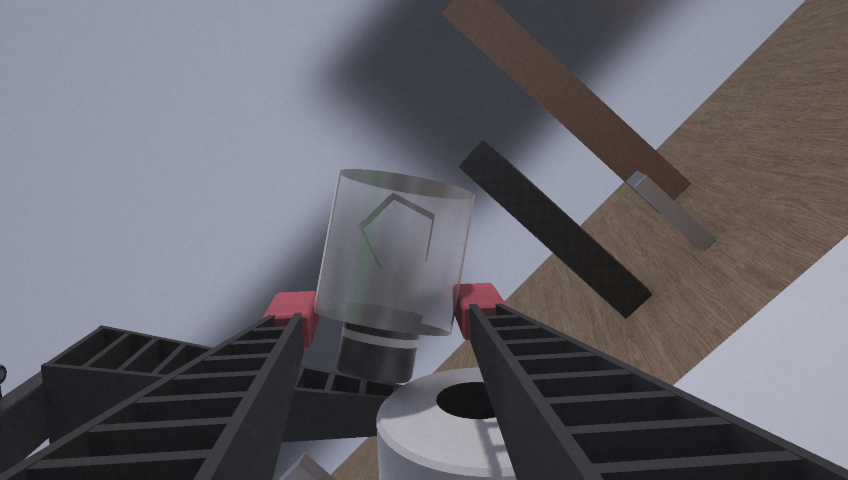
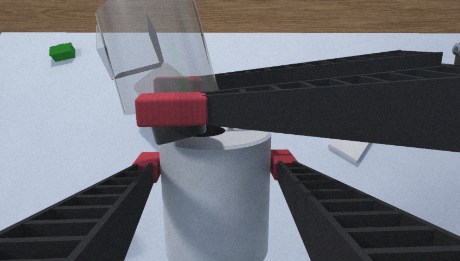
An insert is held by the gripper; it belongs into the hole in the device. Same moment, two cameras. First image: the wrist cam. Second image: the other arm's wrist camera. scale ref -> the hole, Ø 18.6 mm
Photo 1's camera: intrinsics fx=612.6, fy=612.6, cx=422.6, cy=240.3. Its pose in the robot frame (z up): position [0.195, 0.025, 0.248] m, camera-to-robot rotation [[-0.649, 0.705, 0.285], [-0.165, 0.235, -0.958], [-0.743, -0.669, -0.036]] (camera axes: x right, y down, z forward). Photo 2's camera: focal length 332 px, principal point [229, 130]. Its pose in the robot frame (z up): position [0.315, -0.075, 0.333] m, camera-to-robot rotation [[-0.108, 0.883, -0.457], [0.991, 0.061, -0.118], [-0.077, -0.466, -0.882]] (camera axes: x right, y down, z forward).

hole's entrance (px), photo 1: [476, 399]
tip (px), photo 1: [373, 374]
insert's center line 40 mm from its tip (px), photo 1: [402, 209]
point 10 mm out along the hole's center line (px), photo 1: [476, 358]
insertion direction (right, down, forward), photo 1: [0.03, 0.98, 0.20]
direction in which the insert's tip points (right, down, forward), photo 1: [-0.17, 0.98, -0.04]
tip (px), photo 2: [181, 138]
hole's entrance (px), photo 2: [203, 130]
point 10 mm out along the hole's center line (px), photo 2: [202, 107]
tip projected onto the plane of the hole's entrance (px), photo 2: [182, 149]
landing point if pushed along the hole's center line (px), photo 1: [374, 389]
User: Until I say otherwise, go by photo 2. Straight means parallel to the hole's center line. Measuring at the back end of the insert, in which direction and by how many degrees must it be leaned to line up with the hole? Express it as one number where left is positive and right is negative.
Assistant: -13°
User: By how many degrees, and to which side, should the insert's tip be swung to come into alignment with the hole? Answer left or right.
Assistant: 13 degrees, left
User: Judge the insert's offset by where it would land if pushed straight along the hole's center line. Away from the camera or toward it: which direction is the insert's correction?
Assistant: Away from the camera.
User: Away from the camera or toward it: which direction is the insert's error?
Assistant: Toward the camera.
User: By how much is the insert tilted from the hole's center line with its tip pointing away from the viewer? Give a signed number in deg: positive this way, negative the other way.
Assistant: -13
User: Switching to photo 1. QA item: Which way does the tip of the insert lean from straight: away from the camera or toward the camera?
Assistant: The tip leans 14° toward the camera.
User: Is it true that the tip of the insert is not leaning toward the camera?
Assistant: No
